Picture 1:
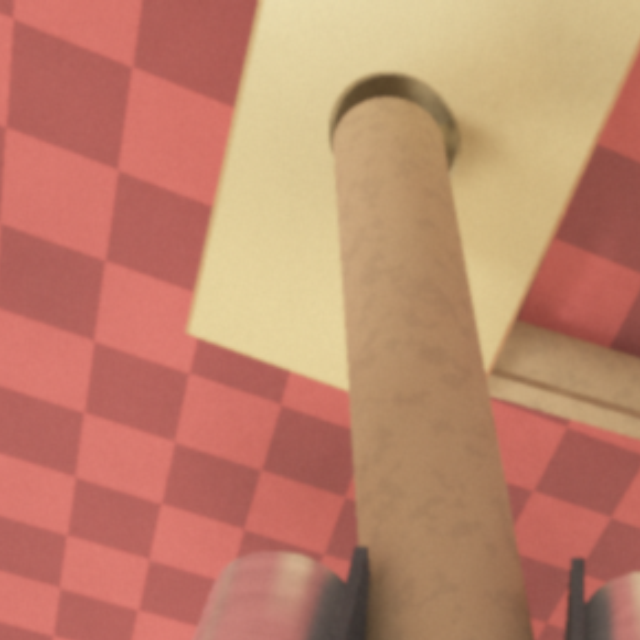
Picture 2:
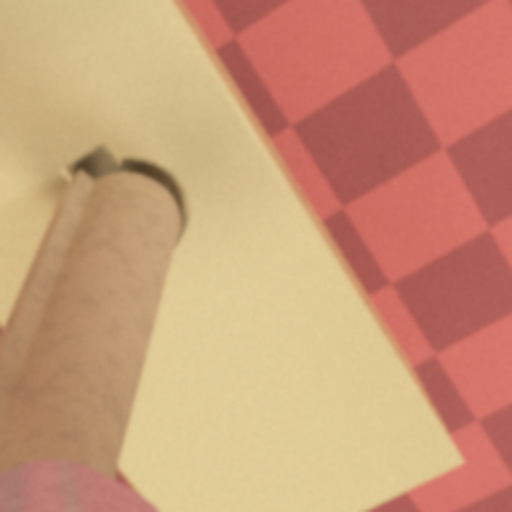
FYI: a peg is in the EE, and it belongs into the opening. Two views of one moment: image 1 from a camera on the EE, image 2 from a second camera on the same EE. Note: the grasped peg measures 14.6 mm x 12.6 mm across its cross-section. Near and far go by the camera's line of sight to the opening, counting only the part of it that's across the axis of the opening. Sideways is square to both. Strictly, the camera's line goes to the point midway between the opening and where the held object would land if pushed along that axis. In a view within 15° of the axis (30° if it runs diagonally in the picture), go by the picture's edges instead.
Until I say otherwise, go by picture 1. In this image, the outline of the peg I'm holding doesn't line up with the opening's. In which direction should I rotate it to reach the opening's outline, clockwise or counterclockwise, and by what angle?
Clockwise, 20°.
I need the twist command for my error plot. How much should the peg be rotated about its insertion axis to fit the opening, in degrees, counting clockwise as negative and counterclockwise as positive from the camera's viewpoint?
-20°
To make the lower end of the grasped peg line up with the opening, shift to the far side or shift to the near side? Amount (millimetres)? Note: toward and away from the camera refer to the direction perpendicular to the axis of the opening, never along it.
Near side, 0.4 mm
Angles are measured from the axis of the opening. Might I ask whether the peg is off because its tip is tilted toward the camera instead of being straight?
Yes
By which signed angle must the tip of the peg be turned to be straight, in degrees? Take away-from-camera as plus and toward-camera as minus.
+5°
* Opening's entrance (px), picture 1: [395, 140]
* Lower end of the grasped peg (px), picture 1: [389, 149]
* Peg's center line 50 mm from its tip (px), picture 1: [429, 473]
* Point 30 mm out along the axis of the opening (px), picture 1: [349, 260]
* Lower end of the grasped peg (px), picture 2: [127, 219]
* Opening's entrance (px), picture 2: [125, 216]
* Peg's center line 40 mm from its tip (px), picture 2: [57, 430]
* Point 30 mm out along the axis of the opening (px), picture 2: [155, 349]
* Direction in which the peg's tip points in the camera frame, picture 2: [0.27, -0.57, 0.78]
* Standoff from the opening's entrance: 1.9 mm
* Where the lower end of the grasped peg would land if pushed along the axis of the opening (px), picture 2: [125, 212]
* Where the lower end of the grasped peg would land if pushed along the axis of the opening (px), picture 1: [391, 142]
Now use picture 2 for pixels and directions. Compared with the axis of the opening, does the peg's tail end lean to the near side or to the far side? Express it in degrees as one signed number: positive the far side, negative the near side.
0
